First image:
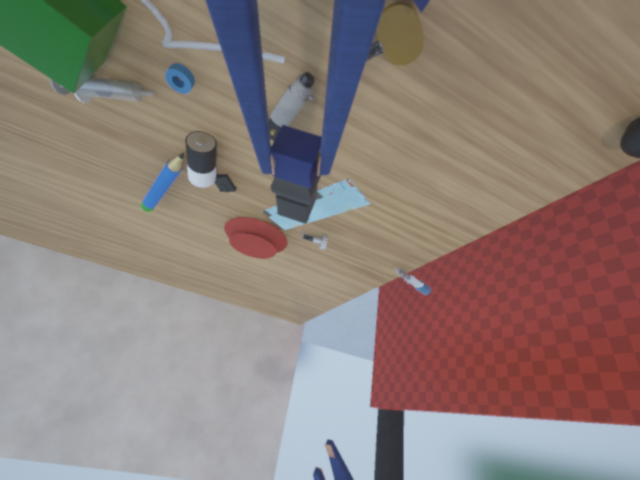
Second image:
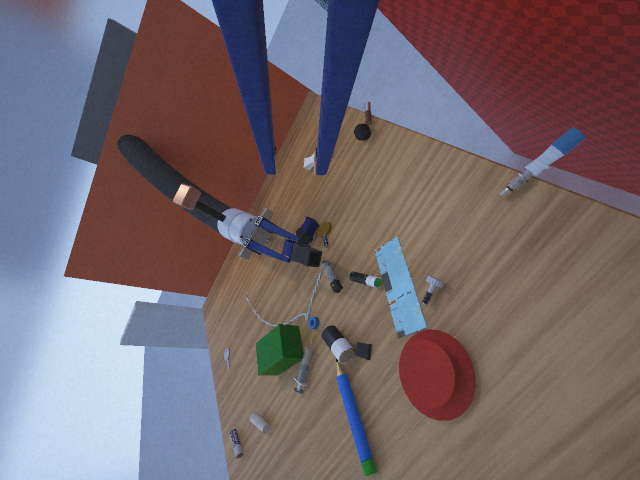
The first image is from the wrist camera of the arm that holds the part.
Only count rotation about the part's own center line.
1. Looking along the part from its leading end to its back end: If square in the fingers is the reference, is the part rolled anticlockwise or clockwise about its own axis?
Anticlockwise

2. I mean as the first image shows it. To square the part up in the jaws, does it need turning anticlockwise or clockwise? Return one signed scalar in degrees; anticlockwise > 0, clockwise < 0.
20

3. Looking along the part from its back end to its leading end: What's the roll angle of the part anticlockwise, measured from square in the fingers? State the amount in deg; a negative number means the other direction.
-20

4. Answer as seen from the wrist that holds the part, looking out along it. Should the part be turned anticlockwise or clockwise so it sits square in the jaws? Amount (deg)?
Anticlockwise, 20°

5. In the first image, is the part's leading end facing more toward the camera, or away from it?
Away
